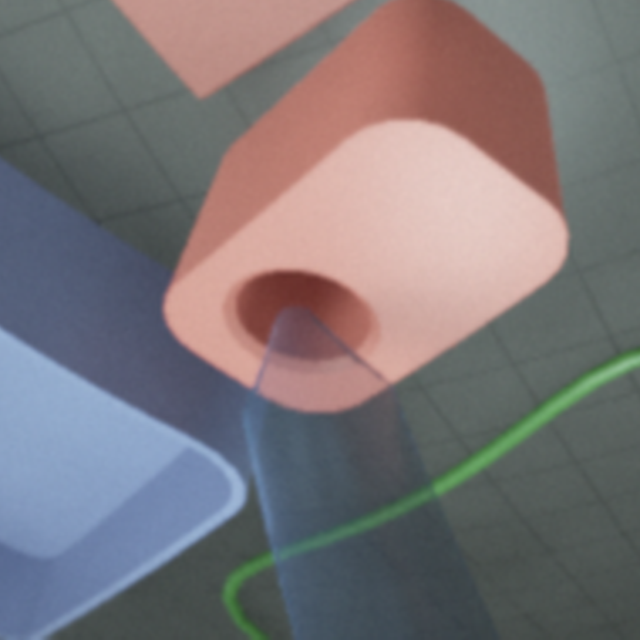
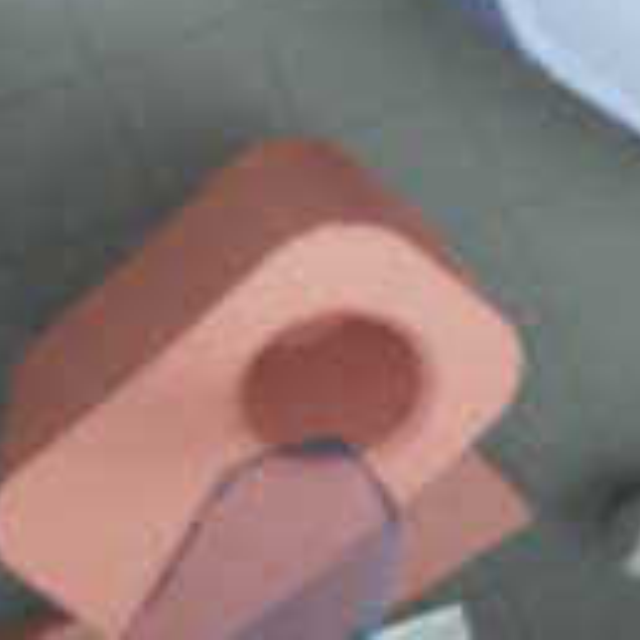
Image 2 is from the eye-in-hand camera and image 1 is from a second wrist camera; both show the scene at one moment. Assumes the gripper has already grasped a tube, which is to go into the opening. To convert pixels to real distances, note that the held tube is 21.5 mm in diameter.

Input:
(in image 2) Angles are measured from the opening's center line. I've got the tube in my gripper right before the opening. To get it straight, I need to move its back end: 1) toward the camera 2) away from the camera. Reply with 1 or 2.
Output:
2
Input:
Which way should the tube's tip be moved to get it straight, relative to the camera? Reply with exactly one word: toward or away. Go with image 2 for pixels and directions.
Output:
toward
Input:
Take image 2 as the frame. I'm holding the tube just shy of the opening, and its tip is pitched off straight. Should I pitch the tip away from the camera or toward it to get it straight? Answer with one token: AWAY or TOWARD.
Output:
TOWARD
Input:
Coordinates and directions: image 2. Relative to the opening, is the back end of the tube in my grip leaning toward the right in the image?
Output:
No
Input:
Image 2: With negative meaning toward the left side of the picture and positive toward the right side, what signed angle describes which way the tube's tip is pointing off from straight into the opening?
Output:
+18°
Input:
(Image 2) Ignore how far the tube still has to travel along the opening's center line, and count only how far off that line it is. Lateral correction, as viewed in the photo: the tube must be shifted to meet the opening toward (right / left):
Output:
Right
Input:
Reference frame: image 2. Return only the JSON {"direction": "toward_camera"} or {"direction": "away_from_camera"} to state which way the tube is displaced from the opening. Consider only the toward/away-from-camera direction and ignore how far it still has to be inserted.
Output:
{"direction": "away_from_camera"}
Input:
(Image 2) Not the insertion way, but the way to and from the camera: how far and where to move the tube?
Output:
6 mm closer to the camera
